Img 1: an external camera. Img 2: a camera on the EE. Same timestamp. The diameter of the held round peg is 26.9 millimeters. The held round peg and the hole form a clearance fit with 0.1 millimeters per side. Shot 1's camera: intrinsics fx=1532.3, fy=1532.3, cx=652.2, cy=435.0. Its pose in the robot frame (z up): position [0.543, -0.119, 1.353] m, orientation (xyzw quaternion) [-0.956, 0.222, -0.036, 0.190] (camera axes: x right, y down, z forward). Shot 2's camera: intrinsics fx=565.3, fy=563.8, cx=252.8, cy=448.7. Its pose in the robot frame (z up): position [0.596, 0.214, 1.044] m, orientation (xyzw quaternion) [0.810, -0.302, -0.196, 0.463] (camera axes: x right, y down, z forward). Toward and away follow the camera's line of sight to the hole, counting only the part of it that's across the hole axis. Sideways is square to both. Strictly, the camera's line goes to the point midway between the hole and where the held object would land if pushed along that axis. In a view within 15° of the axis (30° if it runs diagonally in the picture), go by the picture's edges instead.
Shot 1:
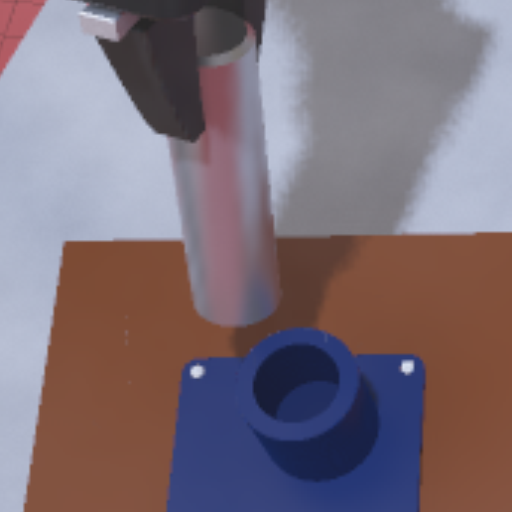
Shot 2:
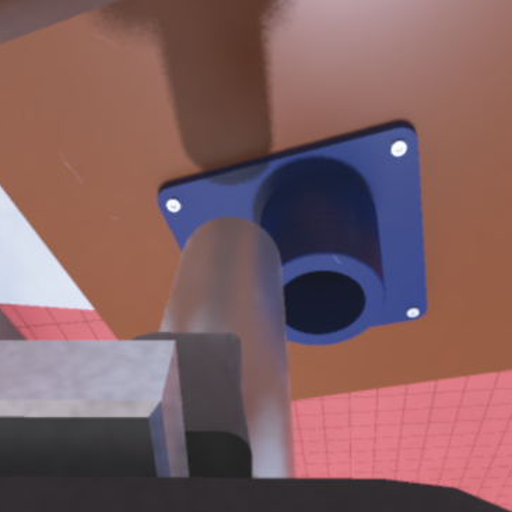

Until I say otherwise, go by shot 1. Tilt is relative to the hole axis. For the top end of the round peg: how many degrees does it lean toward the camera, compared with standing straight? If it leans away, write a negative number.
-13.3°
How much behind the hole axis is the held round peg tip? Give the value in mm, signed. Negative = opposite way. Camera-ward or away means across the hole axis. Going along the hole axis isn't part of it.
32
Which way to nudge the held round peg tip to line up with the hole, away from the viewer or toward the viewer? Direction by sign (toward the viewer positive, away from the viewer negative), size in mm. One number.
32
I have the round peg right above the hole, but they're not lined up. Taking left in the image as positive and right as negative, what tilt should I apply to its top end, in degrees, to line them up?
16.2°
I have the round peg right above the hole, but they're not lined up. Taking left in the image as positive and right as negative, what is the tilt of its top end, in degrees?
-16.2°
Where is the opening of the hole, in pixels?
[296, 382]
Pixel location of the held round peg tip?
[237, 301]
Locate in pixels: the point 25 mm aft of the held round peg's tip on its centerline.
[229, 241]
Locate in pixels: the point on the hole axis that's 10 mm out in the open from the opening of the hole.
[288, 369]
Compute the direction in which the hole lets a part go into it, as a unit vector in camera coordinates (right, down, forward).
[0.02, 0.38, 0.93]
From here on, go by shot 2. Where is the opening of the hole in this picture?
[320, 304]
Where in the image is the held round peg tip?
[231, 265]
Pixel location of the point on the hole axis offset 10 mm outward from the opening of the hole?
[321, 329]
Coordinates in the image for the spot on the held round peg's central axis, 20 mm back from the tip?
[228, 297]
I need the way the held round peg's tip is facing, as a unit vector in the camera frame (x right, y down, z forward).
[0.01, -0.64, 0.77]
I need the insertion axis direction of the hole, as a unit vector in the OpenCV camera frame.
[0.04, -0.87, 0.50]
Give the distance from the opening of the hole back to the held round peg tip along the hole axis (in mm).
5 mm
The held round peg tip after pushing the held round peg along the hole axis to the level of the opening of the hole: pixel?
[232, 251]
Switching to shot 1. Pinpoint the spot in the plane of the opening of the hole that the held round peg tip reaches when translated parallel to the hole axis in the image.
[242, 309]
